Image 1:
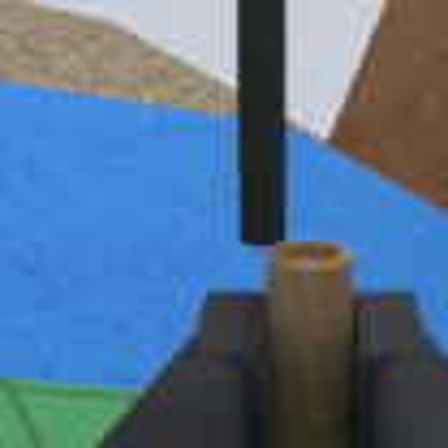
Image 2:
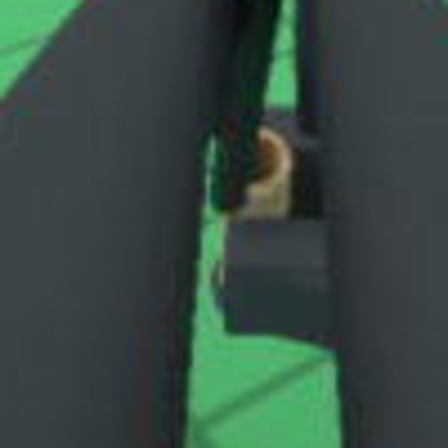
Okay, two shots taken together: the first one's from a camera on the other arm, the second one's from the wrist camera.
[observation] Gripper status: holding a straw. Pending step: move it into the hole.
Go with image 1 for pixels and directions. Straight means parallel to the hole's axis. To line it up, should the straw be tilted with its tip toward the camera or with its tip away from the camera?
Tilt it 5° with its tip toward the camera.
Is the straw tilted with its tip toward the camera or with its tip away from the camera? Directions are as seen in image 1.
It's tilted 5° with its tip away from the camera.
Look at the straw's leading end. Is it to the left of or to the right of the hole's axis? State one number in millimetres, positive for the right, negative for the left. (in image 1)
-4.7
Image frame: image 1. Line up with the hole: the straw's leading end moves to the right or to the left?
right
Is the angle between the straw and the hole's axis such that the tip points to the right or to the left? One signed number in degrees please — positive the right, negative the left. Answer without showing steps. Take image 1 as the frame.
-1
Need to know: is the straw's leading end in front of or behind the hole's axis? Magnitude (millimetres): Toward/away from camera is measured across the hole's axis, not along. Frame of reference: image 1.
3.3 mm behind
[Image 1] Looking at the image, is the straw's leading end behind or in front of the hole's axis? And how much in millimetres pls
3.3 mm behind
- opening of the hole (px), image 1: [310, 251]
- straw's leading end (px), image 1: [261, 238]
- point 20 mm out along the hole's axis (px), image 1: [310, 43]
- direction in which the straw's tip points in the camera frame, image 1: [-0.01, 0.97, 0.25]
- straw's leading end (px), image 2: [227, 195]
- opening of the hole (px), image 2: [256, 159]
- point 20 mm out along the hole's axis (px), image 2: [259, 64]
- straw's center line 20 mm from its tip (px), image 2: [243, 100]
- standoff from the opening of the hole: 0.3 mm
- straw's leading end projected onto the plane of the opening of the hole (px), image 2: [227, 197]
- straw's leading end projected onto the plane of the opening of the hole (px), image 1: [261, 241]
